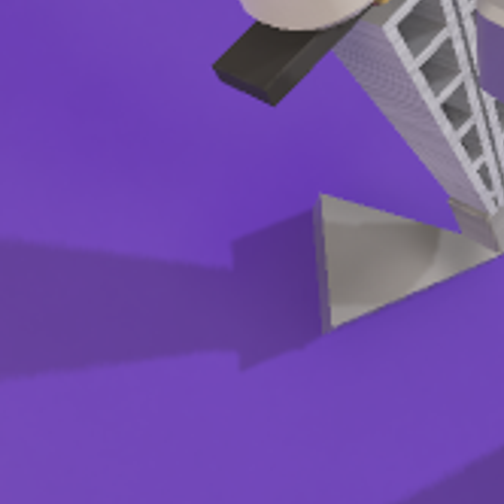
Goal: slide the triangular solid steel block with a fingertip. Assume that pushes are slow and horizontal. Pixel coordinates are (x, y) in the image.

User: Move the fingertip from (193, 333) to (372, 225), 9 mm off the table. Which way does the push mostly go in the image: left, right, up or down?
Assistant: right

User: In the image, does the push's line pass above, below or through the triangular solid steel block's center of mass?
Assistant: Above it

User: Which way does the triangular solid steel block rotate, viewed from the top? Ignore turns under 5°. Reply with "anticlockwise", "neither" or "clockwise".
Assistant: clockwise
